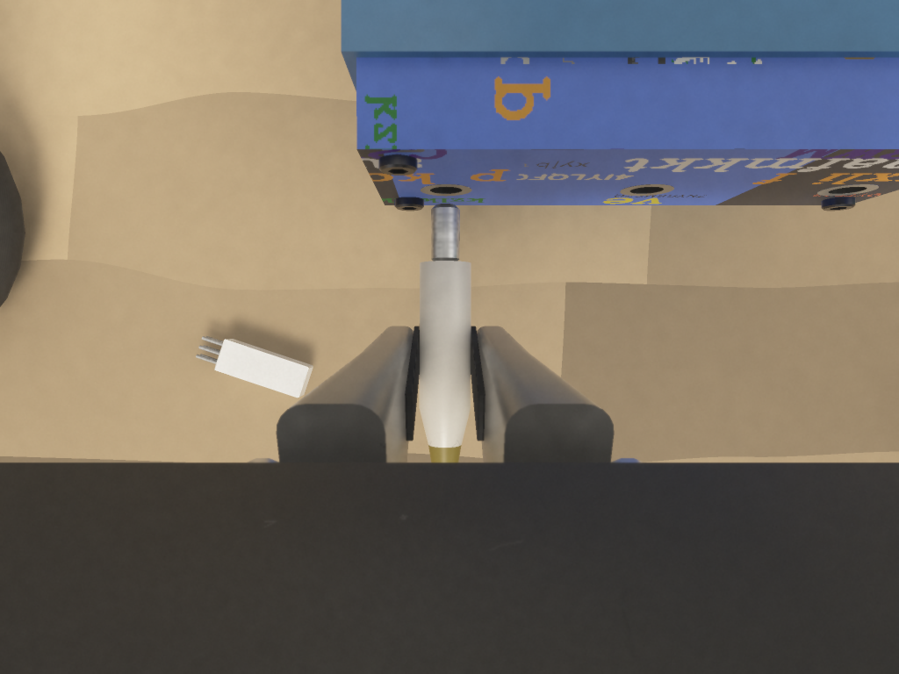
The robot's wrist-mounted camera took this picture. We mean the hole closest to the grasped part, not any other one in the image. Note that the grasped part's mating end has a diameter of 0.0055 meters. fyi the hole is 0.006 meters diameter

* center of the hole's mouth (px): (446, 190)
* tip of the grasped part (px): (445, 205)
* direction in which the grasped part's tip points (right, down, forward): [0.00, -1.00, -0.02]
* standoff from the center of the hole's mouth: 2.4 mm
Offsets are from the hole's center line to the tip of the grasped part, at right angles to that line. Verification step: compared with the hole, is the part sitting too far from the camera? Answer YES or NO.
YES
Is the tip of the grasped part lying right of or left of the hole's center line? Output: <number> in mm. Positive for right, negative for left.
-0.1
